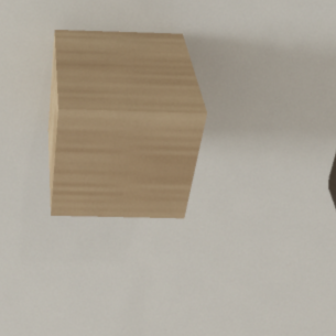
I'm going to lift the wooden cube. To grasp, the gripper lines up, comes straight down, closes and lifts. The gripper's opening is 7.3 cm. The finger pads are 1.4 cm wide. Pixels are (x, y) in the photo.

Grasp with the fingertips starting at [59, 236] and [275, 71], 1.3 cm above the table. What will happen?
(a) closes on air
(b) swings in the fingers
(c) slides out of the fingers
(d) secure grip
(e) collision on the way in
c
